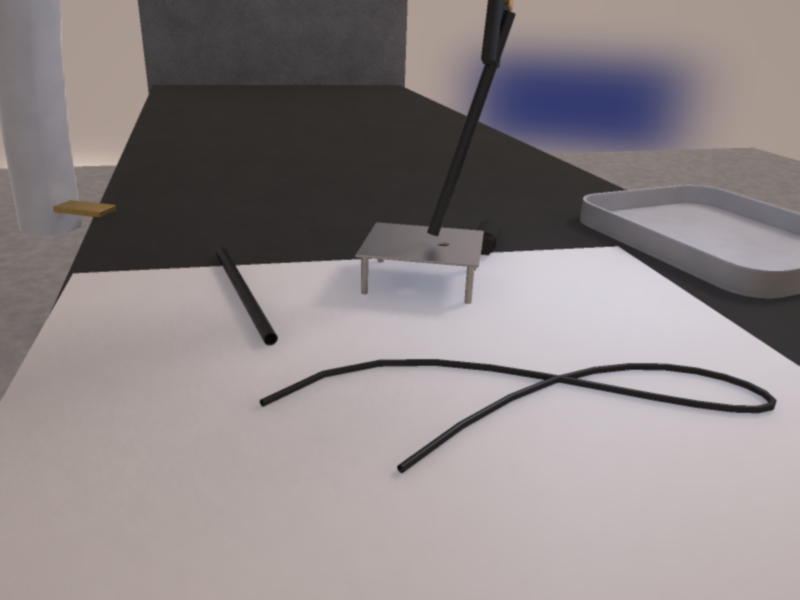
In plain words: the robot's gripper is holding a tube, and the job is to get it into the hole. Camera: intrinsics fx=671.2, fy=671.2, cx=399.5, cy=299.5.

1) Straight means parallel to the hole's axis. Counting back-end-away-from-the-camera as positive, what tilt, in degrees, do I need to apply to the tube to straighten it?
-8.3 degrees
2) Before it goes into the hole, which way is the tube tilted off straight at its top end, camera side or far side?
Far side
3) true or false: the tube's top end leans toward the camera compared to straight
false
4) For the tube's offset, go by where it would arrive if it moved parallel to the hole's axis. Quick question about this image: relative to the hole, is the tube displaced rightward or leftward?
It's displaced leftward.
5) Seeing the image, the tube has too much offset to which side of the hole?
The left
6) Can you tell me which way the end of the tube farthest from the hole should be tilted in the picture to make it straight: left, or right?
Left
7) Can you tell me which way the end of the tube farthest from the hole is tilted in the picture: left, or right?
Right
